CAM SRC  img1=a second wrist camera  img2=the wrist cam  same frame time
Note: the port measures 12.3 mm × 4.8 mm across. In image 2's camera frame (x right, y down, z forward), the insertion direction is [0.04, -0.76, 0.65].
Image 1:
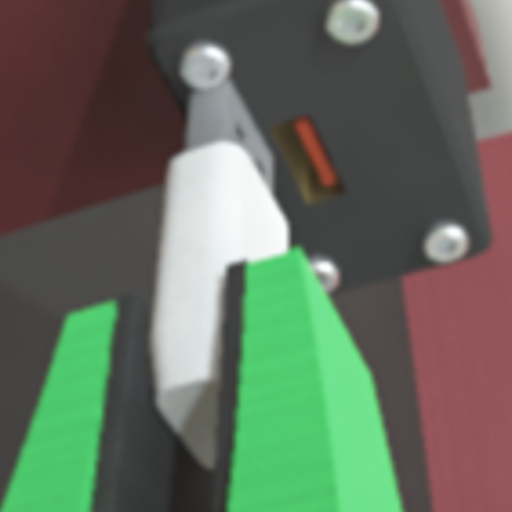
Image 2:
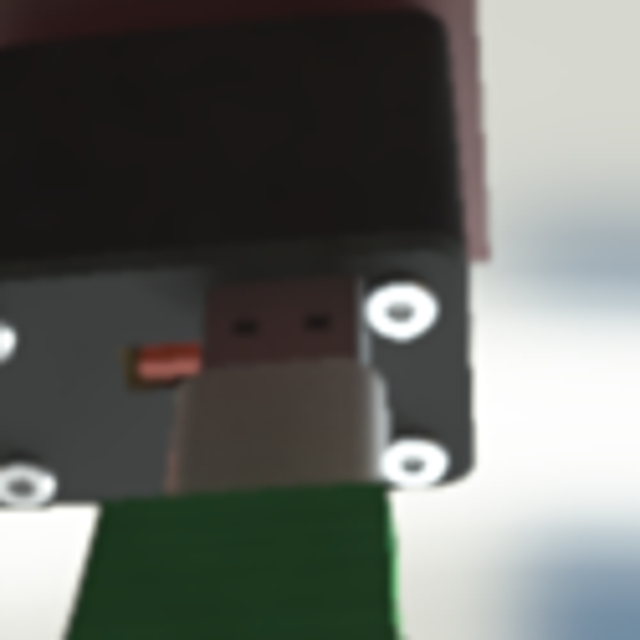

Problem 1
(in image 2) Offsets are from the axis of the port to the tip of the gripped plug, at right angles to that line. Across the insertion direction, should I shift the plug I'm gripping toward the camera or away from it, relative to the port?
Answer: I should shift it away from the camera.
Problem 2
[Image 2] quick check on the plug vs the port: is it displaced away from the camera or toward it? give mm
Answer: toward the camera, 7.3 mm
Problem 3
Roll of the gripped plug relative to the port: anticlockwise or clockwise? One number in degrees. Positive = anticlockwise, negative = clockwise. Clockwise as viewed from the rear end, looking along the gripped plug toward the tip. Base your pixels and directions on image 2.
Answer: 1
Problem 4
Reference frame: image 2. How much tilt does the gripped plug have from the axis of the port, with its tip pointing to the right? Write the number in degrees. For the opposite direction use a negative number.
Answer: 0
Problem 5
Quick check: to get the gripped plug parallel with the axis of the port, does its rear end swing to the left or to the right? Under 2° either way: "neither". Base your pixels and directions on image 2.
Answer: neither
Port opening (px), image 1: (309, 160)
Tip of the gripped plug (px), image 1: (232, 124)
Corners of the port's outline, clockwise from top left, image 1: (268, 126), (309, 113), (347, 193), (308, 204)
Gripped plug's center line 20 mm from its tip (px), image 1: (225, 252)
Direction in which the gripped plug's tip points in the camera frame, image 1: [0.04, -0.76, 0.65]
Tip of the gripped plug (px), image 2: (287, 301)
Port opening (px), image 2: (197, 364)
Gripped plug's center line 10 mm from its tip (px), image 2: (283, 385)
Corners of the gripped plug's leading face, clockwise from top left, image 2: (205, 285), (361, 272), (367, 317), (214, 330)
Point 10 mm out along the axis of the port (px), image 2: (188, 449)
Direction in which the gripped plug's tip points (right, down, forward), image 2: [0.04, -0.76, 0.65]
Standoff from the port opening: 0.1 mm
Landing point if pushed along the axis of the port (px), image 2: (287, 300)
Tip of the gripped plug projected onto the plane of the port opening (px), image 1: (232, 123)
